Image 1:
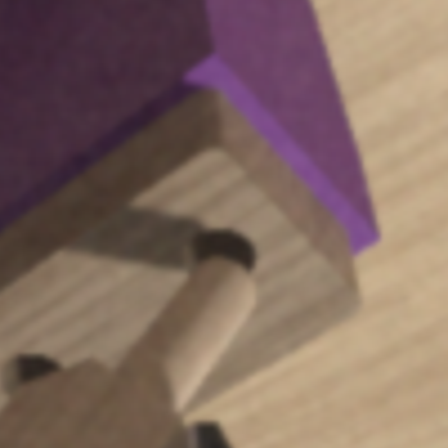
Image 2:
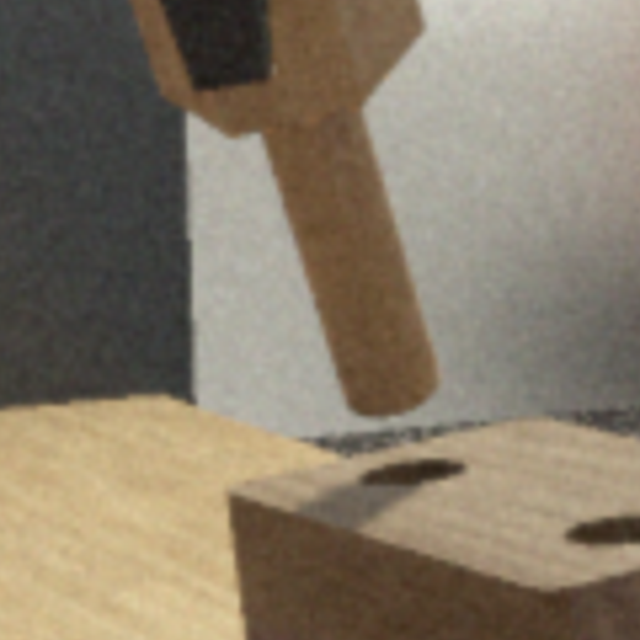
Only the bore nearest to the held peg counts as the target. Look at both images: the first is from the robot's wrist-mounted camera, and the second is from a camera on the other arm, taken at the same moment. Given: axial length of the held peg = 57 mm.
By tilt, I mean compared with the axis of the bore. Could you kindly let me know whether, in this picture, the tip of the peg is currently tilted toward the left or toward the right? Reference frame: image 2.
The tip is tilted toward the right.
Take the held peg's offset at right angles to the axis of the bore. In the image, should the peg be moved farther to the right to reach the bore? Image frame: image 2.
Yes
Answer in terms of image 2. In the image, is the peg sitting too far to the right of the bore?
No
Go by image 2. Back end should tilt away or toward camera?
away
